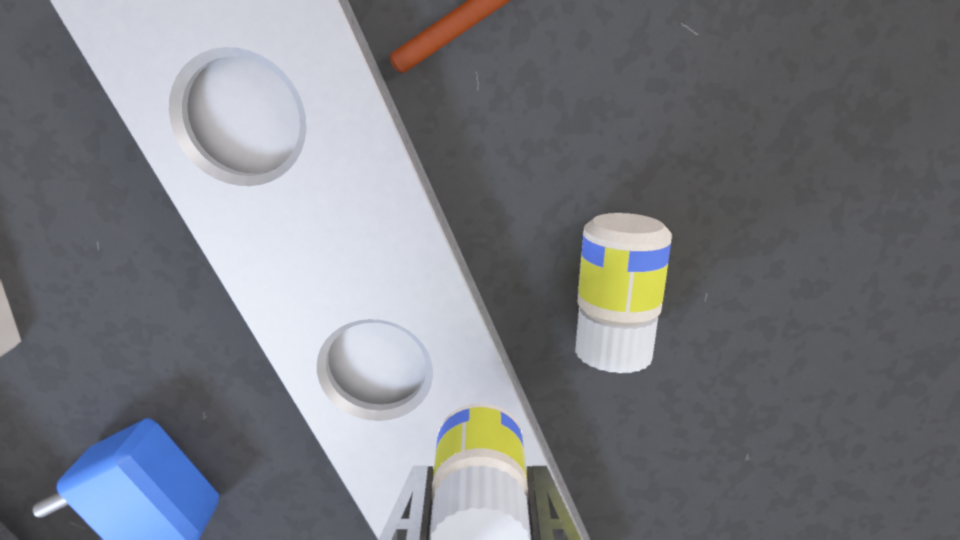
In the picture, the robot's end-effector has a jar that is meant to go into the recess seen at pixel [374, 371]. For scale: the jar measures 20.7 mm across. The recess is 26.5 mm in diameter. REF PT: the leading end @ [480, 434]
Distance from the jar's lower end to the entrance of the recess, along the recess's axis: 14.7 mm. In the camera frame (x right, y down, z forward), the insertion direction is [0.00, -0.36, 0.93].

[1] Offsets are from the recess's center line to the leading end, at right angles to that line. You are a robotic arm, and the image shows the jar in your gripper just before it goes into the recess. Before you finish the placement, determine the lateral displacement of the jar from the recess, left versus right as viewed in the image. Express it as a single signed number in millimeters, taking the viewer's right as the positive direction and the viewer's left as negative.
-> +28.6 mm
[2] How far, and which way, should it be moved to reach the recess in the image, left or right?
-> 28.6 mm left
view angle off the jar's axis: 36°
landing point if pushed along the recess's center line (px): [480, 401]
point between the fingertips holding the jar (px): [479, 481]
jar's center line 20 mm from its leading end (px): [480, 491]
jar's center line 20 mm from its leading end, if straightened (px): [480, 491]
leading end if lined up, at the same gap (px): [365, 403]
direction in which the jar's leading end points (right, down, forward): [0.00, -0.36, 0.93]
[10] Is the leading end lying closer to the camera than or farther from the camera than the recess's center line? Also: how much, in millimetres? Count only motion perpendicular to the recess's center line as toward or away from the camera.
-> 4.7 mm farther
